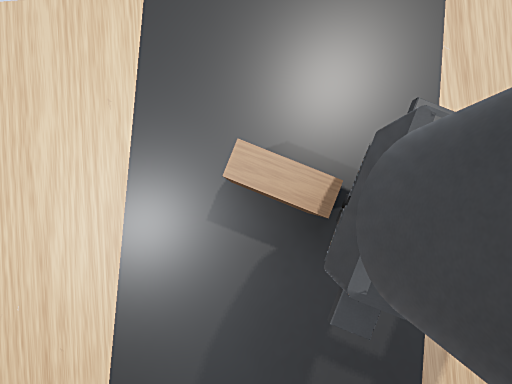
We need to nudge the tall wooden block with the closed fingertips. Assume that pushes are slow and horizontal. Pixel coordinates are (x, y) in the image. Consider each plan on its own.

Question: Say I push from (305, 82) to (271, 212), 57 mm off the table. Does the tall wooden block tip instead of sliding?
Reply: Yes

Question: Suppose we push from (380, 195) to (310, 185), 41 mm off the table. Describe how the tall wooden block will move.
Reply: It slides along with almost no turn.

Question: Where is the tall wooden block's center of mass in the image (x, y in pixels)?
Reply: (278, 181)
